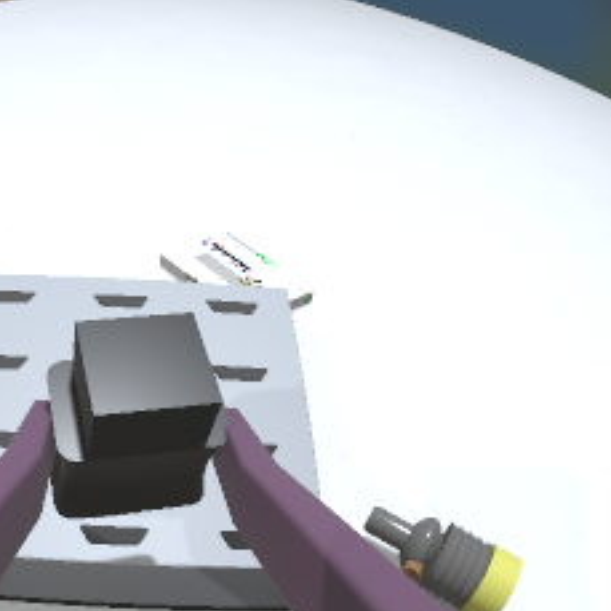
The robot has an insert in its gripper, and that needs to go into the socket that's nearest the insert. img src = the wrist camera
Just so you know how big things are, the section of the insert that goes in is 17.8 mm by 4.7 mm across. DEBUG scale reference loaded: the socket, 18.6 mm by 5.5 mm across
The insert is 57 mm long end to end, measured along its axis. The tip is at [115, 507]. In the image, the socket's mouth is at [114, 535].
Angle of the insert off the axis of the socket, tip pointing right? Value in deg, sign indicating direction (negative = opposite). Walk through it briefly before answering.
Tip at [115, 507]
50 mm back along its center line: [142, 384]
If it were straight, that would be at [129, 383]
The difference has a component of 12.4 px right
At about 5.69 px/mm, that's 12.4 / 5.69 = 2.2 mm
Its back end leans asin(2.2 / 50) = 3° that way, so its tip points left
Answer: -3

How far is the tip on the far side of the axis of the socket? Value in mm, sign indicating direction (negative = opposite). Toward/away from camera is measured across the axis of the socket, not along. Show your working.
Tip at [115, 507], socket at [114, 535]
Gap along the axis ≈ 20.8 mm
Pushed straight in, it lands at [110, 540]
Its miss has a component of 5.4 px closer to the camera
Scale that way ≈ 3.45 px/mm
Offset = 5.4 / 3.45 = 1.6 mm
Answer: -1.6

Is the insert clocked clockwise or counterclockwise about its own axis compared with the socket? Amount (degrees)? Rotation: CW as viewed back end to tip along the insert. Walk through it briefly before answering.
Across its tip, its midline runs from [81, 511] to [148, 503]
Matched to the socket, that would run from [81, 504] to [148, 509]
So it's rolled about 12° counterclockwise
Answer: Counterclockwise, 12 deg
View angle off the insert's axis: 26 deg
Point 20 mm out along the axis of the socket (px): [118, 503]
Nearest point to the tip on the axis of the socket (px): [118, 501]
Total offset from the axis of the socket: 1.7 mm
